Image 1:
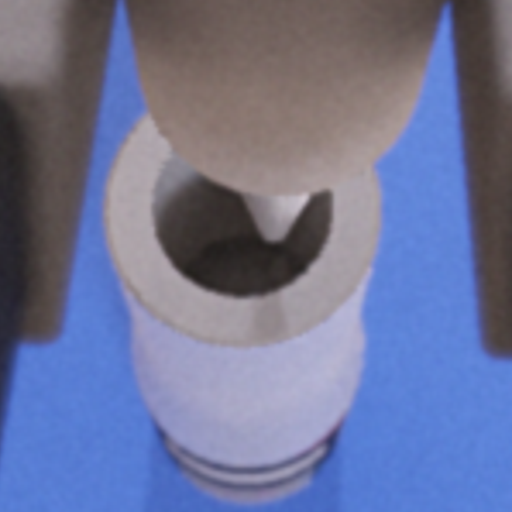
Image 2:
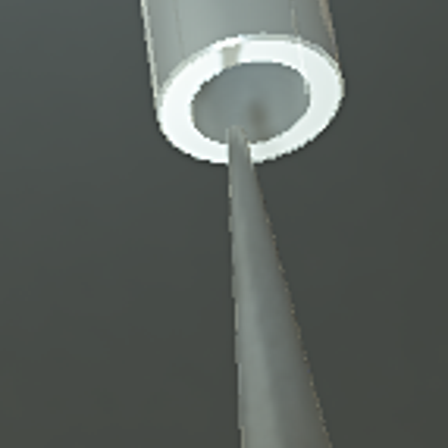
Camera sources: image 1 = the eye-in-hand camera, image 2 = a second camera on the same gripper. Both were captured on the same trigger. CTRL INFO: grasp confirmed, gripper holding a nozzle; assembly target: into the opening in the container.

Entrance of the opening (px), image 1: [242, 207]
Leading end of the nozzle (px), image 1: [273, 227]
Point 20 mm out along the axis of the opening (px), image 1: [240, 139]
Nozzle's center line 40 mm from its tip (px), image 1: [280, 67]
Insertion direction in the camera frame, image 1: [-0.04, 0.26, 0.96]
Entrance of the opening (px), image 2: [250, 104]
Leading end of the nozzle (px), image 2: [235, 131]
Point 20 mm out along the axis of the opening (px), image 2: [278, 274]
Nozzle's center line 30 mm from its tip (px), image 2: [277, 401]
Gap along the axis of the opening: 5 mm
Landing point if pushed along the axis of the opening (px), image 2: [229, 91]
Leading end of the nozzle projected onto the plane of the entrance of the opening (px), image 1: [273, 241]
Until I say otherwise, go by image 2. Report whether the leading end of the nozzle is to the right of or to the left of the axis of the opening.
Left
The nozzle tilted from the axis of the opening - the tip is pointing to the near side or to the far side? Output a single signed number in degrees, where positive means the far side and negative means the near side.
0
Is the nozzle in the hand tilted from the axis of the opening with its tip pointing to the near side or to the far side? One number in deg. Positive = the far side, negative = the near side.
0
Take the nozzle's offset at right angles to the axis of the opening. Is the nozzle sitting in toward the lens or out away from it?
in
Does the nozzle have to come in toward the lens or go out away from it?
out
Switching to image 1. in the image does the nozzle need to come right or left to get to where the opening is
left
